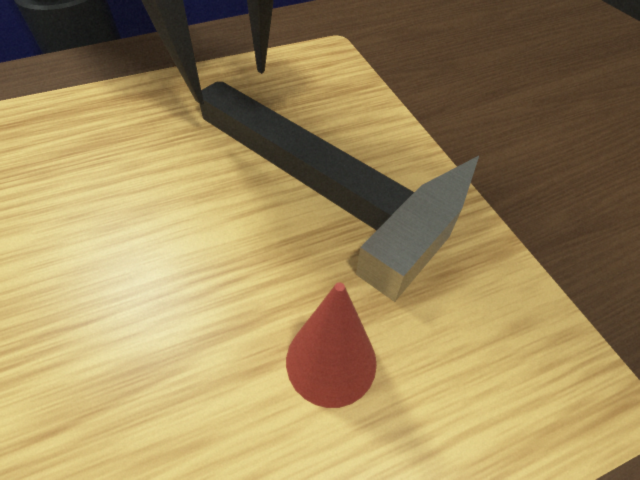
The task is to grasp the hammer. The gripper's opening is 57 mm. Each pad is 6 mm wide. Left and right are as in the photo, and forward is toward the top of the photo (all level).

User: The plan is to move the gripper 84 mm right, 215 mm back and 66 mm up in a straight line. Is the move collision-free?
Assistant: Yes
